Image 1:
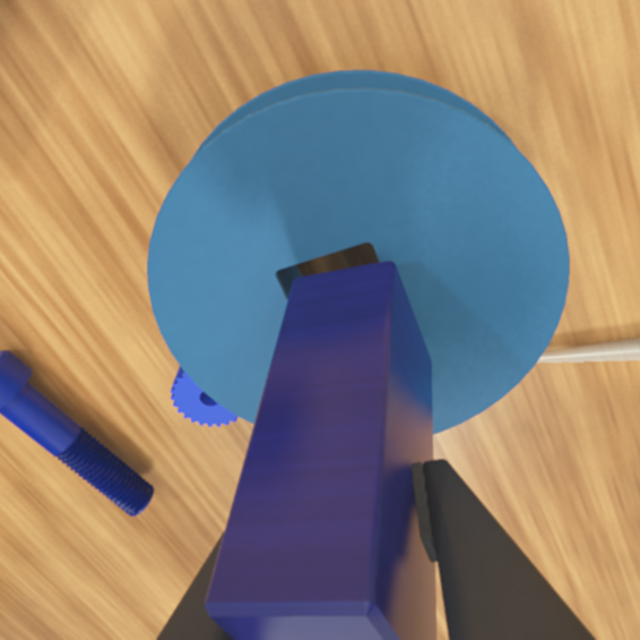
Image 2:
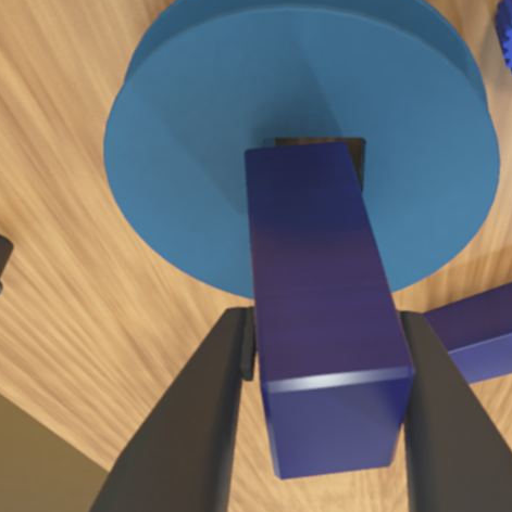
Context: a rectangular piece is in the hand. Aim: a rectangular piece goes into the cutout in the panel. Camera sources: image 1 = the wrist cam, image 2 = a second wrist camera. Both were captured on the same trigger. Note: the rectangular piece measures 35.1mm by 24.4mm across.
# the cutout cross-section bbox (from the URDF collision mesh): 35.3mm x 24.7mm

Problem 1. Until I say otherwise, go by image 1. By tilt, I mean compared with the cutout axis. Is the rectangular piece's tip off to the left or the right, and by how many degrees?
The right, 7°
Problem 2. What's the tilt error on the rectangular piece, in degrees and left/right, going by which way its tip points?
7° right
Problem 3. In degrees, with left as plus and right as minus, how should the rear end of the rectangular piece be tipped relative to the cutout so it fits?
-7°
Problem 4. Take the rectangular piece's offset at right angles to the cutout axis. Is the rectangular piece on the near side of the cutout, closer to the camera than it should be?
Yes
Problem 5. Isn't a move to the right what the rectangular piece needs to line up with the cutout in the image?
No
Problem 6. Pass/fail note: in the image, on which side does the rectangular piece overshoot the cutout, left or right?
Right
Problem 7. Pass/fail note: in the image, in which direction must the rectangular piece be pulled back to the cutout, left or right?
Left
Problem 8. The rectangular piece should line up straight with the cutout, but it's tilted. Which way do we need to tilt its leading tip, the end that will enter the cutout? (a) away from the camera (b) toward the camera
a
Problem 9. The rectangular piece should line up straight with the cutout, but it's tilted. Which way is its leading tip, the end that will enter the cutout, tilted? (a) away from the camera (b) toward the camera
b
